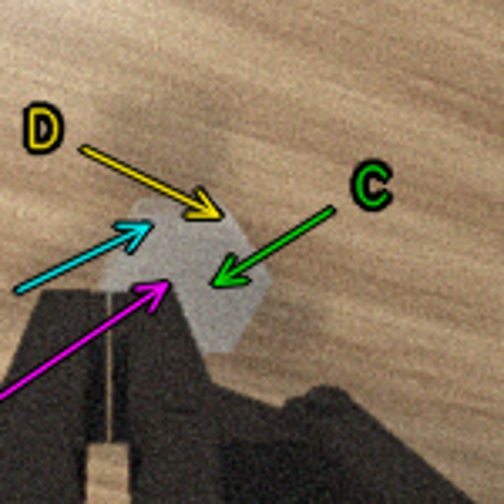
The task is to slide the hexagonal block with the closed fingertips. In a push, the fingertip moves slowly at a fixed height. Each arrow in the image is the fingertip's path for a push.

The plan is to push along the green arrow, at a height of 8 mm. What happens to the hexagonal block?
It slides, and turns clockwise by about 35° (seen from above).
